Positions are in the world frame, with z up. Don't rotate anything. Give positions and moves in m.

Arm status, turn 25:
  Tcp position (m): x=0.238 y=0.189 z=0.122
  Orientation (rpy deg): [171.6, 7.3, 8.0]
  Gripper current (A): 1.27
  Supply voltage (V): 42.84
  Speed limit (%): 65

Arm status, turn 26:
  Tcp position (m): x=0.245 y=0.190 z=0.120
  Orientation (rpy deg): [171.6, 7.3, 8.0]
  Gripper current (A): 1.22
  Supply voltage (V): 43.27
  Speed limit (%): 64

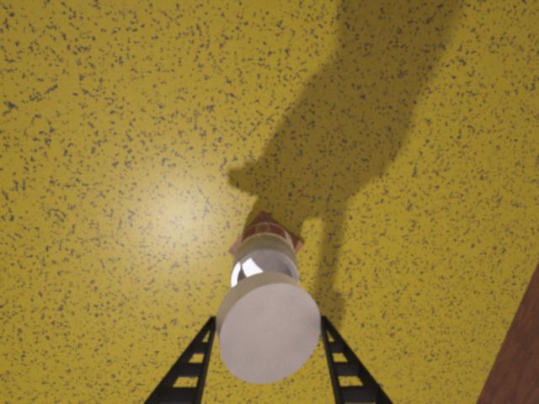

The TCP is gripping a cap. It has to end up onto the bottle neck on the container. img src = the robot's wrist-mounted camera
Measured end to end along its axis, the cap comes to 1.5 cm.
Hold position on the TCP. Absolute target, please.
x=0.245 y=0.190 z=0.120
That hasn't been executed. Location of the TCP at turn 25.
x=0.238 y=0.189 z=0.122
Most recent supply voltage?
43.27 V
